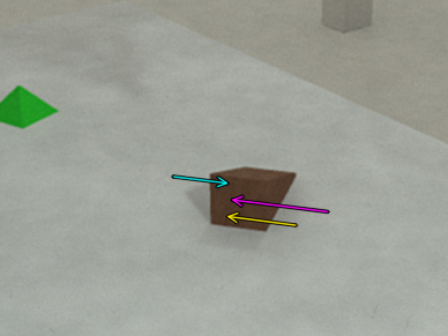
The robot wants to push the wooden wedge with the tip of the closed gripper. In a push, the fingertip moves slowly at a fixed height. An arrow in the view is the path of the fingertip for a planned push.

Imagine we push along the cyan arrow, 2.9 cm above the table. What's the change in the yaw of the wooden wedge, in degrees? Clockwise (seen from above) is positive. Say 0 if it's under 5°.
-13

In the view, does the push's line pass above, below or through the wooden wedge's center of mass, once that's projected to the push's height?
Below it

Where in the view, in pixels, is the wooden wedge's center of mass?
(250, 190)

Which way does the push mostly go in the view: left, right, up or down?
right

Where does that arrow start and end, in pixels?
From (173, 176) to (226, 183)
